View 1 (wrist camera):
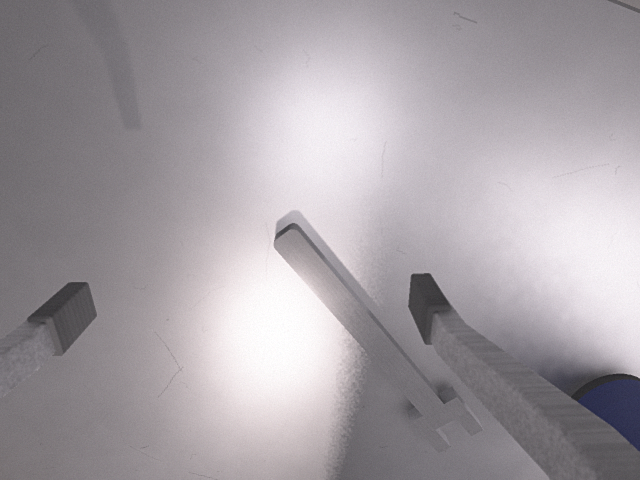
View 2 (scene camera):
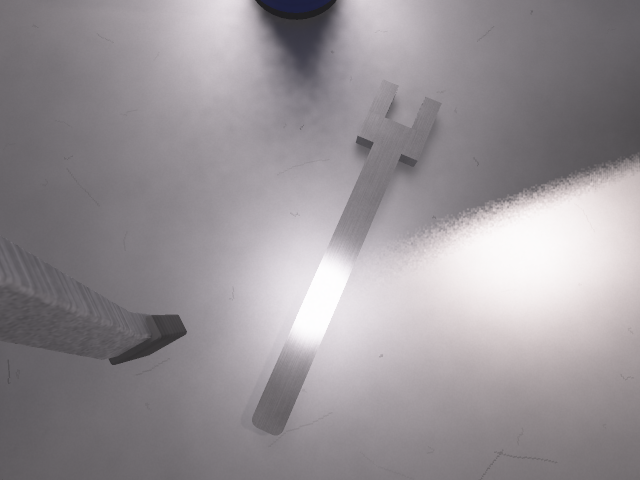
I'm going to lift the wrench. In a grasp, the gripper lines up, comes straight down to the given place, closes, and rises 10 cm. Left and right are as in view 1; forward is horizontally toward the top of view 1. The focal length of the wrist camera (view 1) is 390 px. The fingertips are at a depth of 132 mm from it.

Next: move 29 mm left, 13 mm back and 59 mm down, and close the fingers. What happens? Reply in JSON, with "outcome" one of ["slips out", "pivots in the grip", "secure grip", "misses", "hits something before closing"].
{"outcome": "hits something before closing"}

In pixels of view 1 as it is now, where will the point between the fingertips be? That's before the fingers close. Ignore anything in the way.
(209, 256)
